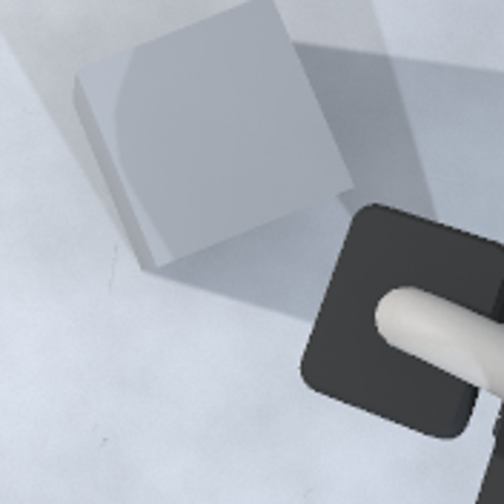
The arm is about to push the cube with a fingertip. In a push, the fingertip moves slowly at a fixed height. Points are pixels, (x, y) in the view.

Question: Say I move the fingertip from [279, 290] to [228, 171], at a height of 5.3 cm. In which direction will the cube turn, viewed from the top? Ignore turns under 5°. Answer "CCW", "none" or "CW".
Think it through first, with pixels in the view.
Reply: In the view, it goes mostly up.
The center of mass is at [202, 140]. Projected to the push's height, it's at [211, 131].
The push's line passes through the center of mass.
Pushing up, through the center of mass, slides it with almost no turn.
Answer: none
